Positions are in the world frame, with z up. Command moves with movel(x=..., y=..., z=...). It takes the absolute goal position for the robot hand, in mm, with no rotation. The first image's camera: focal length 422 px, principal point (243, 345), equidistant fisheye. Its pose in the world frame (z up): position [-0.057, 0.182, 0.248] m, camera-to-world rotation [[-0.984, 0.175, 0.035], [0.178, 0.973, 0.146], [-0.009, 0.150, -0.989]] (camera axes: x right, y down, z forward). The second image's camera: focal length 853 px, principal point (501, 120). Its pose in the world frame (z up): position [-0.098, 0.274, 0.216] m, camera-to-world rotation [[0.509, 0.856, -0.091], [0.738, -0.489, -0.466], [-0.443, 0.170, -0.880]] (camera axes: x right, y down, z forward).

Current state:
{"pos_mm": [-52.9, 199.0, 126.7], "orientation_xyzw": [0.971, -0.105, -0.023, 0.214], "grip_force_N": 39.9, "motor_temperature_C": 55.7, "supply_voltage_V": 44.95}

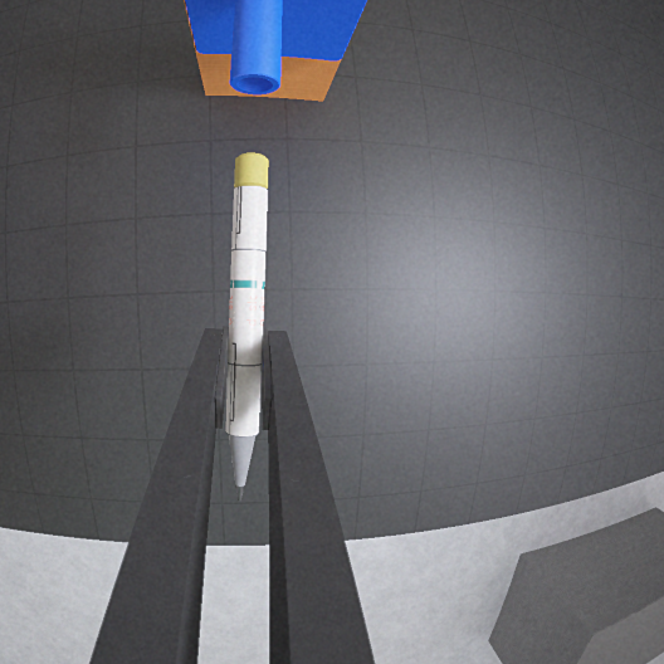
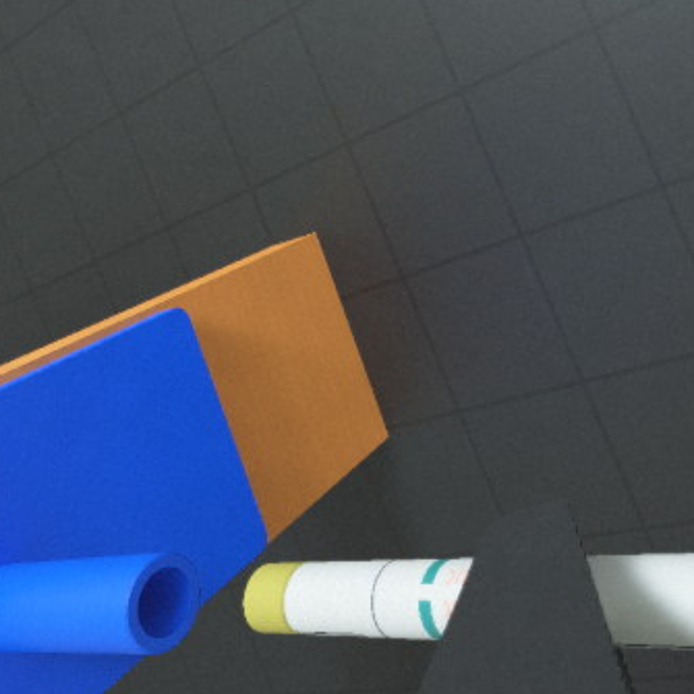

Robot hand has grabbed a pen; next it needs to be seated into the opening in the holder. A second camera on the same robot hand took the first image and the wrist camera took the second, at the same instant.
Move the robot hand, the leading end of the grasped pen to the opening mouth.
movel(x=-58.2, y=175.6, z=127.1)
